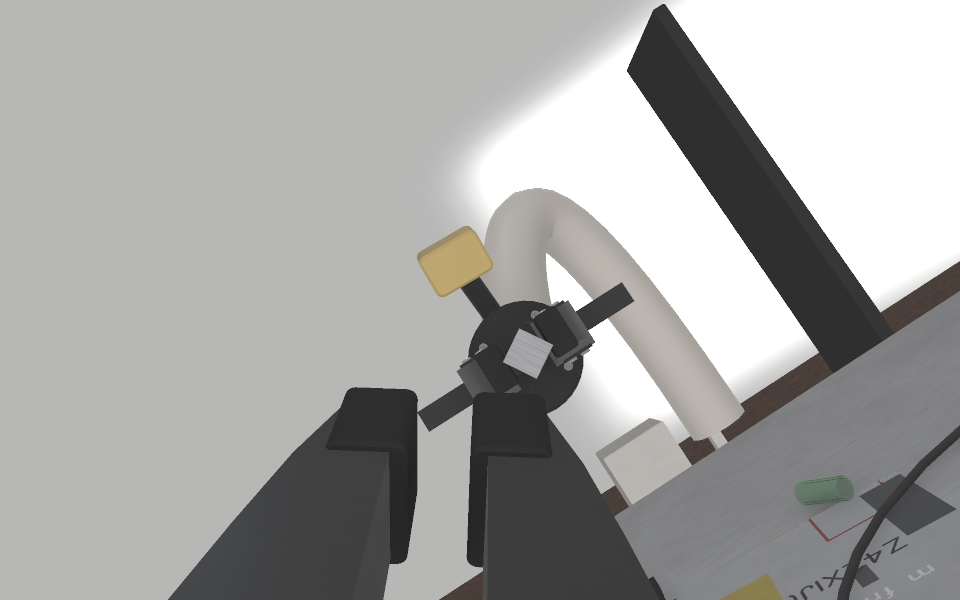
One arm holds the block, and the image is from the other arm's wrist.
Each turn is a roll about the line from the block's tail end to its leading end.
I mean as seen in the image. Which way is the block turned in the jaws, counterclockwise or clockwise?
counterclockwise
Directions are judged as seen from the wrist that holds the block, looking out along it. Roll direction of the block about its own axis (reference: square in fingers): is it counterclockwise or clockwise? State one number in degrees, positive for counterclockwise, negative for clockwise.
-32
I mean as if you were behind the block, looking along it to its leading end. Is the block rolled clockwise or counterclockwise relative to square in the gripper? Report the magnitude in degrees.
32° clockwise
